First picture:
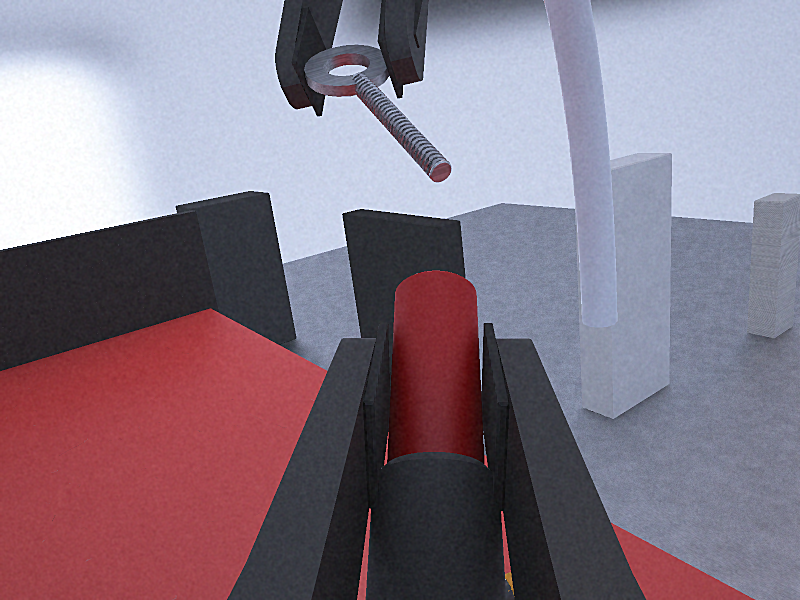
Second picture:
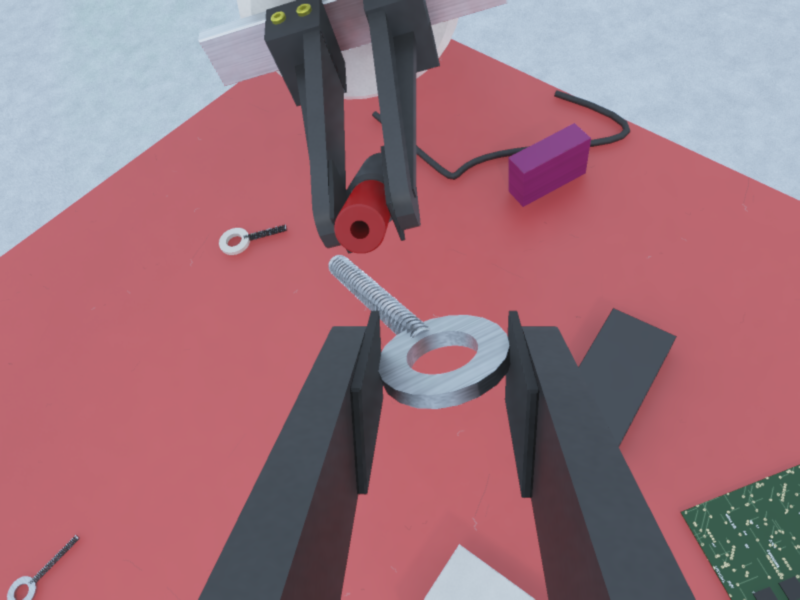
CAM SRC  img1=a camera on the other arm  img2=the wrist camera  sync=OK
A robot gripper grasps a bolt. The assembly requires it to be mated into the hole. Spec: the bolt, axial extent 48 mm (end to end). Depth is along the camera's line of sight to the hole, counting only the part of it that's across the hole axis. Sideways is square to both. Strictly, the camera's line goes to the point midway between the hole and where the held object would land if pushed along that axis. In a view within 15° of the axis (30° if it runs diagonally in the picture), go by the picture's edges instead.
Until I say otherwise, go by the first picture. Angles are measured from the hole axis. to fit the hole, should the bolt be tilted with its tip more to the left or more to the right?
left

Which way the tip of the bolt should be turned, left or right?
It should be turned to the left.

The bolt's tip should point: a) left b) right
a

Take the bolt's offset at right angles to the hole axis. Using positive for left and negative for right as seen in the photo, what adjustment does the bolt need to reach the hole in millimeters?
+0.9 mm

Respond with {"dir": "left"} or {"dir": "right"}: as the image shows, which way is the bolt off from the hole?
{"dir": "right"}

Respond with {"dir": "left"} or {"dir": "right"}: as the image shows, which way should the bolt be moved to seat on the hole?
{"dir": "left"}

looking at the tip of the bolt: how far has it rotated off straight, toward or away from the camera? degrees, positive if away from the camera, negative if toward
-8°
